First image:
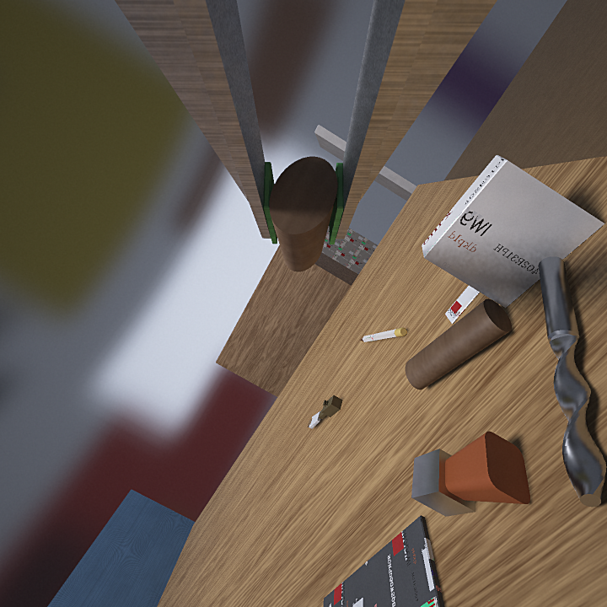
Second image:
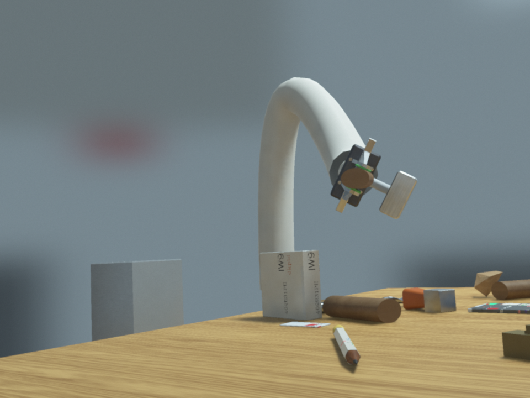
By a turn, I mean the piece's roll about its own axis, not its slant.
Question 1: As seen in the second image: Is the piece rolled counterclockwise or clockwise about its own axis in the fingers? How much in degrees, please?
30° counterclockwise
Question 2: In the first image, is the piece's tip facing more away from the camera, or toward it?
away
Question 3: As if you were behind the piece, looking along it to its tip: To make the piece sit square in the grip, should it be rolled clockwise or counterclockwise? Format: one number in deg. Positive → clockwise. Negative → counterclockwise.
-30
